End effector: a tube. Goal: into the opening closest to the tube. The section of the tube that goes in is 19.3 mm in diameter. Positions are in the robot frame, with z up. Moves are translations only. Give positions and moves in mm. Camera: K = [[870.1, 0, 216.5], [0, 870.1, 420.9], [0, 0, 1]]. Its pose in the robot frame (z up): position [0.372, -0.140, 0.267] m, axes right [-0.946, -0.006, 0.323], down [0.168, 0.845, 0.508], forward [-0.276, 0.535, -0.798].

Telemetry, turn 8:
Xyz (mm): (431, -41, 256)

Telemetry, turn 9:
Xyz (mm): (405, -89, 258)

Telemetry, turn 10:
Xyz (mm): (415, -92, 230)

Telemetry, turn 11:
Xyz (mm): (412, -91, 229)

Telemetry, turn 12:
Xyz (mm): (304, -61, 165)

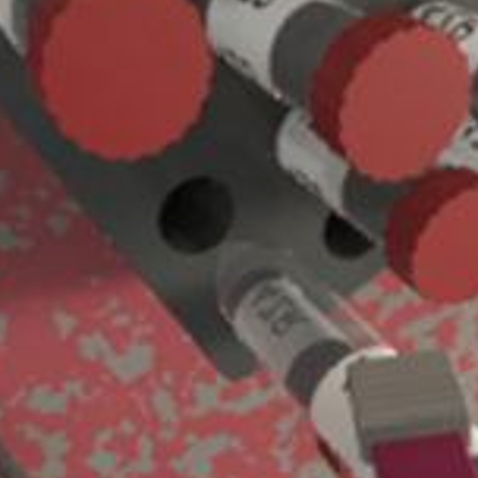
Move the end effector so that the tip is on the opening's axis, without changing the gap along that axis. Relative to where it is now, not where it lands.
(0, 0, 0)
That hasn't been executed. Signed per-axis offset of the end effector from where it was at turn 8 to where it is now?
(-127, -20, -91)
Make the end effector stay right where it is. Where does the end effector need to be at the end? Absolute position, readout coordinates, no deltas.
(304, -61, 165)
